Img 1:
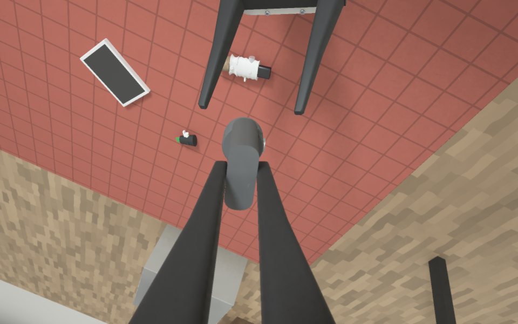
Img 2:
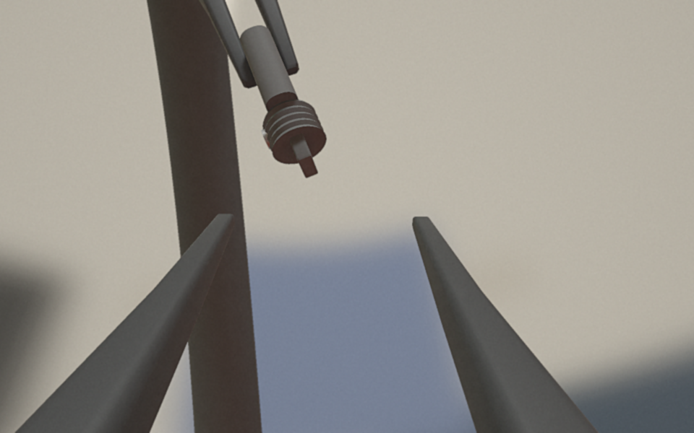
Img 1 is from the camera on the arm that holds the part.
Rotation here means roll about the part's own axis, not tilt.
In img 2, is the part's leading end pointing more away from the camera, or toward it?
toward

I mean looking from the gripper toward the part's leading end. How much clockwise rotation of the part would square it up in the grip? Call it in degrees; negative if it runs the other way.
-6.1
